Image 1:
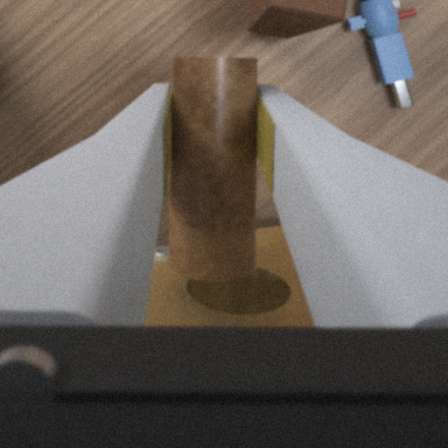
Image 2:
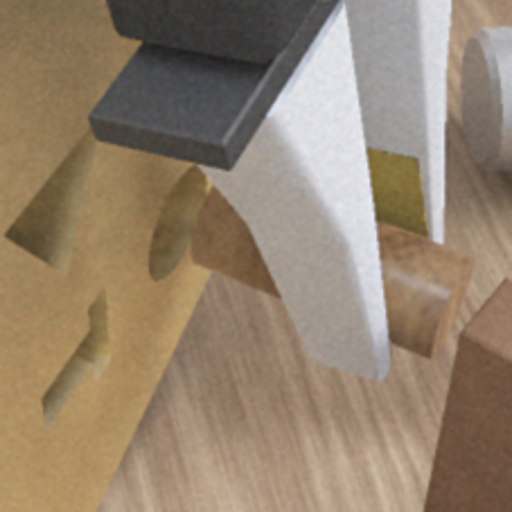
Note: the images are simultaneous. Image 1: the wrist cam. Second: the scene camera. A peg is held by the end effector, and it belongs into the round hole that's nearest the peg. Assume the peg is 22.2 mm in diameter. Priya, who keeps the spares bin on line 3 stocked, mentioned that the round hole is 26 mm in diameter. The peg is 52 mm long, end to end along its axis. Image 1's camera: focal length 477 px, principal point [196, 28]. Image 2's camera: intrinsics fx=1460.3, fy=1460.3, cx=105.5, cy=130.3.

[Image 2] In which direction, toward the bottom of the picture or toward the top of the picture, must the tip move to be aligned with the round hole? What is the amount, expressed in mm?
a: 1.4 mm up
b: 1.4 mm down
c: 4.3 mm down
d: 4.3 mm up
c
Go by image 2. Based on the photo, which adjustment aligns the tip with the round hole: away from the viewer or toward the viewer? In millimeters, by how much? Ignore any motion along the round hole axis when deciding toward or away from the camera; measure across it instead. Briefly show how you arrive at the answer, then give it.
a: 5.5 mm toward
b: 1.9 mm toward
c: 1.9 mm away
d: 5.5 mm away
Image 2: tip at [215, 215], round hole at [178, 223]
Image 1: tip at [212, 261], round hole at [238, 287]
Let g be the gap along the axis, d the offset away from image 2's camera, and s the offset downward in image 2
s ≈ -4.3 mm
In image 2 it looks 6.7 mm out along the axis: 0.95 g + 0.32 d = 6.7
In image 1 it looks -6.8 mm across the axis (right is positive): -0.64 d + 0.77 s = -6.8
Solving: g = 5.2 mm, d = 5.5 mm
=> a
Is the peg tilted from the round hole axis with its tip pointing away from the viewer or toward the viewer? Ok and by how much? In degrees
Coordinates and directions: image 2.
0 degrees
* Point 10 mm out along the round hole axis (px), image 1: [238, 246]
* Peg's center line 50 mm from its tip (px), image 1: [214, 65]
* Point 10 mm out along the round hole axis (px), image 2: [221, 240]
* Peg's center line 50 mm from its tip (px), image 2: [442, 304]
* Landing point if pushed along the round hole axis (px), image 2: [193, 207]
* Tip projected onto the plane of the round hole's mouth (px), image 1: [211, 282]
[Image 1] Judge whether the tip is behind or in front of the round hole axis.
Behind
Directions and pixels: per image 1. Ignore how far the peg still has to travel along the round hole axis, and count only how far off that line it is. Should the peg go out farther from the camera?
No
